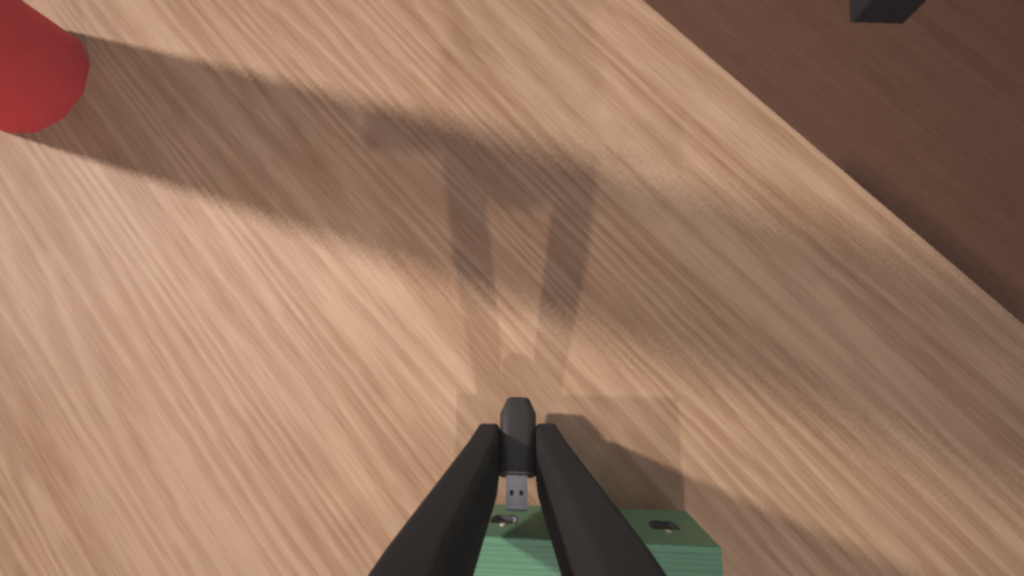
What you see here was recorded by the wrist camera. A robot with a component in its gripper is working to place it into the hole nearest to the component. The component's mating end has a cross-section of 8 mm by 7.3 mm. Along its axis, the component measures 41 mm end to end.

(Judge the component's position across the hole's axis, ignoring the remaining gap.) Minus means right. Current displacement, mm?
-4 mm
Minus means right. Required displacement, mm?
4 mm
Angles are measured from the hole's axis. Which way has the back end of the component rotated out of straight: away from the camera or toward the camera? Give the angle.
Away from the camera, 20°
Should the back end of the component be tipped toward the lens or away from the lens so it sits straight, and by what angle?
Toward the lens, 20°
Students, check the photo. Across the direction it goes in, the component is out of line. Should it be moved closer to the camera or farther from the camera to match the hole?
Farther
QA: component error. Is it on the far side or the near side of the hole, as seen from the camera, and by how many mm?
Near side, 3 mm
